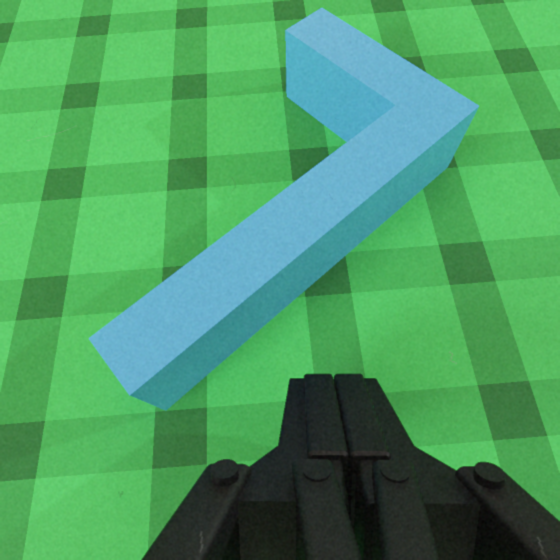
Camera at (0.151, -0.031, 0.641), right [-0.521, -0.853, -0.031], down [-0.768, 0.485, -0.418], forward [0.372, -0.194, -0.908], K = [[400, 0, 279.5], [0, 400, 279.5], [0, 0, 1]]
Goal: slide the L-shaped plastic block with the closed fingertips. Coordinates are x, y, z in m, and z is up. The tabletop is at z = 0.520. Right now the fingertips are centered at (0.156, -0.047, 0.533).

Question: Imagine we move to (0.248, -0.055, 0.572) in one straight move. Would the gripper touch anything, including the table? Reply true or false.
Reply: true

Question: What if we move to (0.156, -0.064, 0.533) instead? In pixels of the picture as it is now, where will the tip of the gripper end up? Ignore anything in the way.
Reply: (385, 375)
